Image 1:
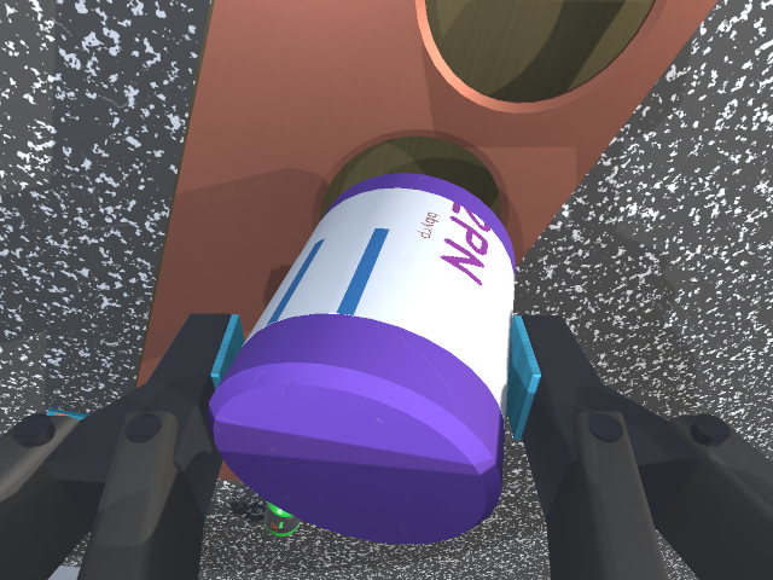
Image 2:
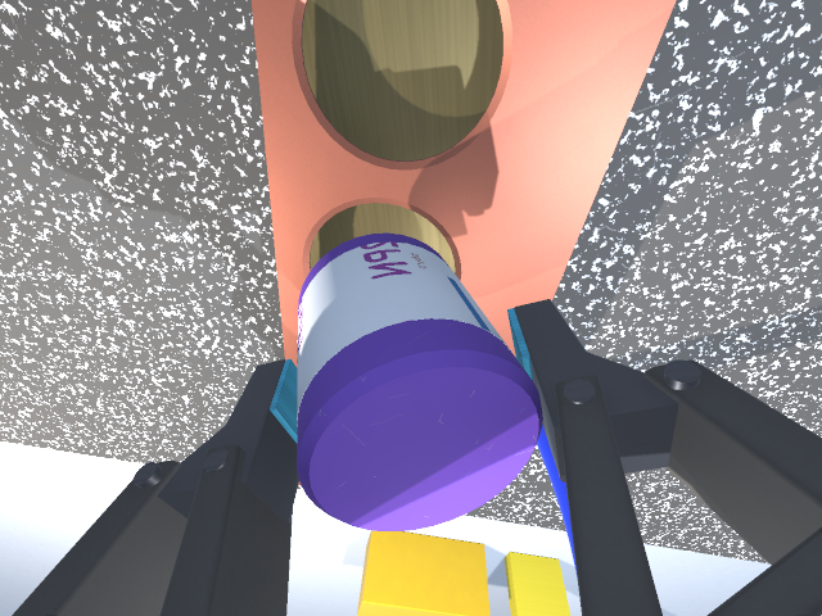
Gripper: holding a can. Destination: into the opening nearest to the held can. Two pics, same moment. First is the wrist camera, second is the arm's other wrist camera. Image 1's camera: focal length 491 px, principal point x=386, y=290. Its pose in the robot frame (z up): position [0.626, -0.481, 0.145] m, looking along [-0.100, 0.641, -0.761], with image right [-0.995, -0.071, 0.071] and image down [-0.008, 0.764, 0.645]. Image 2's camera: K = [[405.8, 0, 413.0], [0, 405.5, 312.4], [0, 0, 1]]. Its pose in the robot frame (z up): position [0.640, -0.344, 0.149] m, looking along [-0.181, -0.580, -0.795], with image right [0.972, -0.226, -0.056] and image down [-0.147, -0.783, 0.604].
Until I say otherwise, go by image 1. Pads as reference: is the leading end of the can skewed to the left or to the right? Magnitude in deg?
Right, 14°
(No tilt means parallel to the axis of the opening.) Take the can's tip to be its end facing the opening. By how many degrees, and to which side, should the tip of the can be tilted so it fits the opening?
17° to the left
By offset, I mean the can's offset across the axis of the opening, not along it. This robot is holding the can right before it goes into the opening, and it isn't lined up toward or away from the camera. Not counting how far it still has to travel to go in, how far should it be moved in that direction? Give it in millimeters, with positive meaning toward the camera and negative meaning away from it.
-1.3 mm
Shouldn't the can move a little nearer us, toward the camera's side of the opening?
No
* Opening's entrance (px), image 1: x=411, y=225
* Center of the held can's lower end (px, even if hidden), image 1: x=414, y=259
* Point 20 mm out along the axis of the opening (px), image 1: x=420, y=270
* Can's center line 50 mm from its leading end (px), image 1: x=357, y=437
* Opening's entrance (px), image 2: x=381, y=274
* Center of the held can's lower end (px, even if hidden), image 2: x=379, y=305
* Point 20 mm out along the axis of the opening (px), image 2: x=373, y=310
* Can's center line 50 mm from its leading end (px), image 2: x=420, y=430
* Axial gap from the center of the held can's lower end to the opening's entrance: 16.9 mm
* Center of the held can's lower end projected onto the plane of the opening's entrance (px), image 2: x=385, y=276
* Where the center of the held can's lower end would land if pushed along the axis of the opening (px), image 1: x=407, y=221
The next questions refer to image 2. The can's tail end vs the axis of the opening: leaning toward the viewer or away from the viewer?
Toward
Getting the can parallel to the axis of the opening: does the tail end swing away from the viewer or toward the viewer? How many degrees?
Away, 9°
